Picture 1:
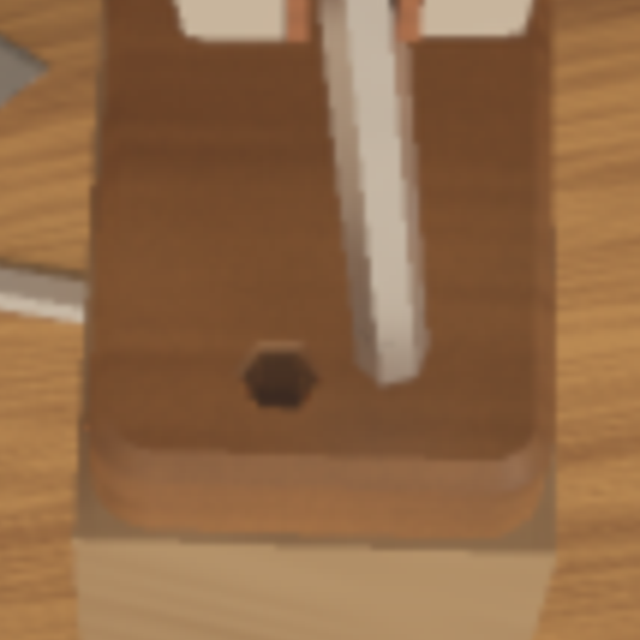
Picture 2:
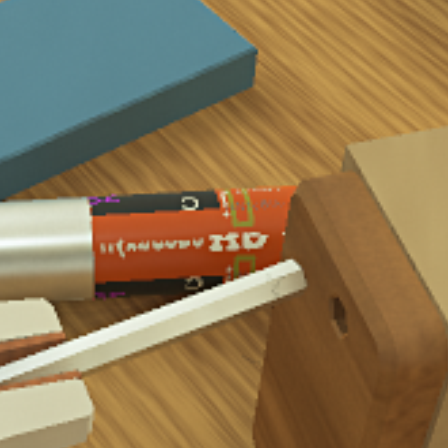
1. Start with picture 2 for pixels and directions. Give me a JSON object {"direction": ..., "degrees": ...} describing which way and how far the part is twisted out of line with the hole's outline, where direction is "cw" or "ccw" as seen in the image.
{"direction": "ccw", "degrees": 12.6}
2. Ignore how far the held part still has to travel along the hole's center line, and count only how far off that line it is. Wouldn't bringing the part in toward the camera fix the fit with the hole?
Yes
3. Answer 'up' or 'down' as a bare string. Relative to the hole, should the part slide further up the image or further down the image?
down
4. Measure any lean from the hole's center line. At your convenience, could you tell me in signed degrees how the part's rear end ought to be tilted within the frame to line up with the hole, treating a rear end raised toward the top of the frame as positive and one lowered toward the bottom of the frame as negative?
+8.9°
